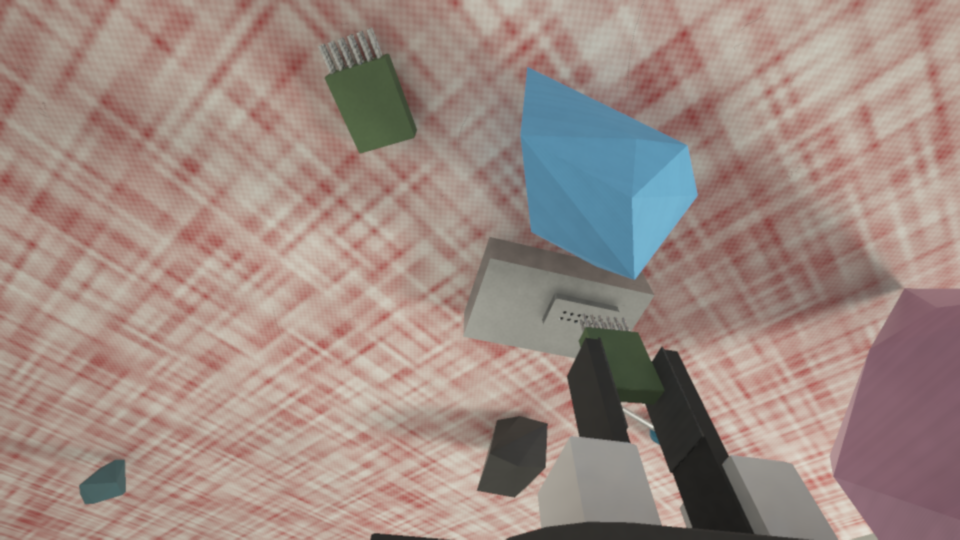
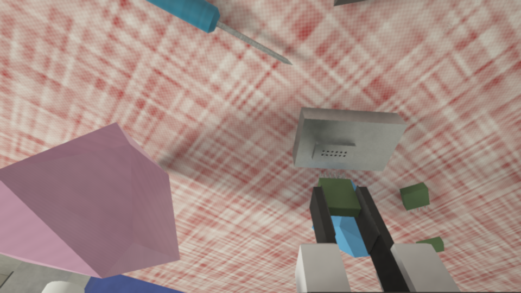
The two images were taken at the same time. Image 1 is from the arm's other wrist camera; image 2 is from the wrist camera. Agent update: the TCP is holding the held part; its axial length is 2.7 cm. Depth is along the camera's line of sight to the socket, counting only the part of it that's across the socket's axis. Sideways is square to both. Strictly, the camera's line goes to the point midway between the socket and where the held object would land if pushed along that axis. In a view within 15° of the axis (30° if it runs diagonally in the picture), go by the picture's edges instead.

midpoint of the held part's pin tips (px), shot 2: (331, 174)
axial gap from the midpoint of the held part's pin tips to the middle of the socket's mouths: 8.2 mm
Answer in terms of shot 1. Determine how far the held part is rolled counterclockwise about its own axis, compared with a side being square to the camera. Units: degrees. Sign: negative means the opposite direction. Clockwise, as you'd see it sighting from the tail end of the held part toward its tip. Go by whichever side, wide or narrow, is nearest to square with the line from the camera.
-35
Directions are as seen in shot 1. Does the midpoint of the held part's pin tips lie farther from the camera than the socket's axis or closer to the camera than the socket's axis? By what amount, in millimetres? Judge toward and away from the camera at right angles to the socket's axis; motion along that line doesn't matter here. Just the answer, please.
5.6 mm closer
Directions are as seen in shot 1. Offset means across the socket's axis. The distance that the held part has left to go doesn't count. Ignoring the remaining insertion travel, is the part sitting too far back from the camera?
No.
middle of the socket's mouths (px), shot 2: (334, 153)
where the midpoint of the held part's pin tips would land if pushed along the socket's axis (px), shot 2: (327, 164)
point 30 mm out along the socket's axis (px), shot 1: (602, 394)
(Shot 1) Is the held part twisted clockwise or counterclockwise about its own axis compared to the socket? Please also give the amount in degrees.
4° counterclockwise
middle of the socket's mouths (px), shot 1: (581, 319)
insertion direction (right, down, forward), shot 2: [0.00, -0.61, 0.79]
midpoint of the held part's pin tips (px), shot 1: (601, 319)
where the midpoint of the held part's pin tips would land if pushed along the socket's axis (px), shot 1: (595, 302)
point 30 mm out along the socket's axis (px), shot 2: (350, 194)
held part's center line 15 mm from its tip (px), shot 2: (336, 193)
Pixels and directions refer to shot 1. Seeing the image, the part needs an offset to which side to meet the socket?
The left
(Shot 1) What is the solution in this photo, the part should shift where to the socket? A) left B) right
A
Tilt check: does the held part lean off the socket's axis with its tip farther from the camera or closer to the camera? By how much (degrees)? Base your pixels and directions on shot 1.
5° closer
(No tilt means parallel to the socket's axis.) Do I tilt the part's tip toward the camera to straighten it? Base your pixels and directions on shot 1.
No.
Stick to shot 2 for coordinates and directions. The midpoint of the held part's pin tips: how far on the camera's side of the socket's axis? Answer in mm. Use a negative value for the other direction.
-6.4
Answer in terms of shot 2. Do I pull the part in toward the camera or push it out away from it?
Pull it in toward the camera, 6.4 mm.
